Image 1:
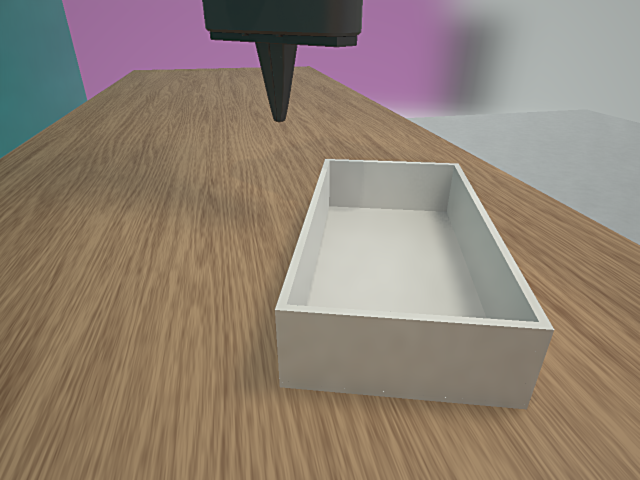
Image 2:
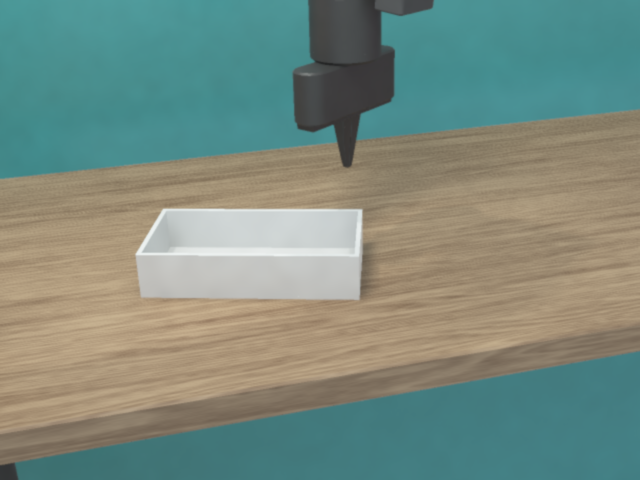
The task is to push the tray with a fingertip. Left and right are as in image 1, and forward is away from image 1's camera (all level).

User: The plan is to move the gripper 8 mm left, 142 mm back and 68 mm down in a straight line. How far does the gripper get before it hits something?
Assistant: All the way
